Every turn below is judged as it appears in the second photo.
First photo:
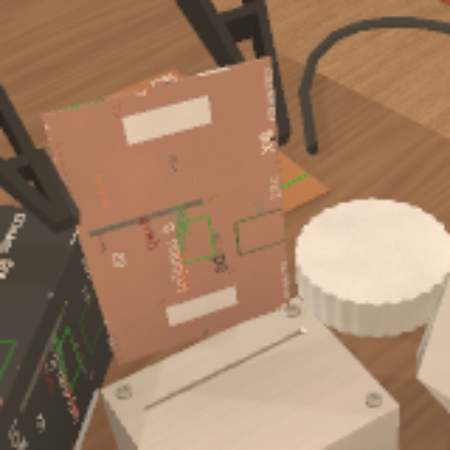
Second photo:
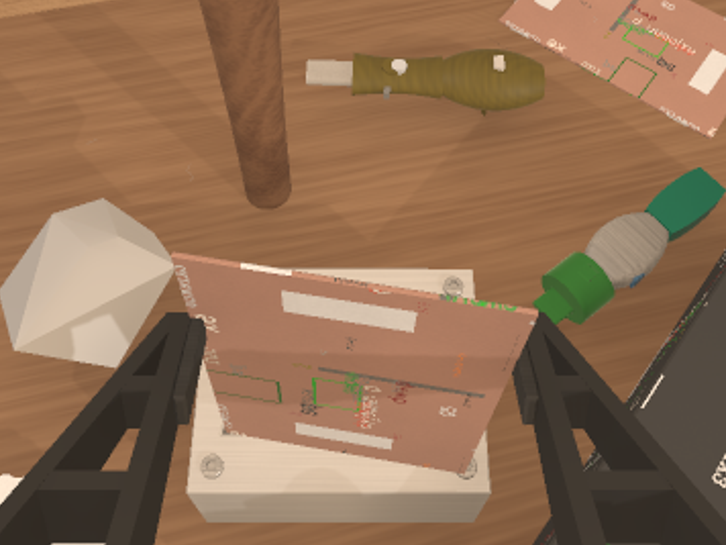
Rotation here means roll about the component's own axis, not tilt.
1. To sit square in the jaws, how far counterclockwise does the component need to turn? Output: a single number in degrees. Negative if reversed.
9
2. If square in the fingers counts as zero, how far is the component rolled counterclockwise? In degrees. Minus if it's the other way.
-9
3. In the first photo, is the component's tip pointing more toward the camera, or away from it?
Away
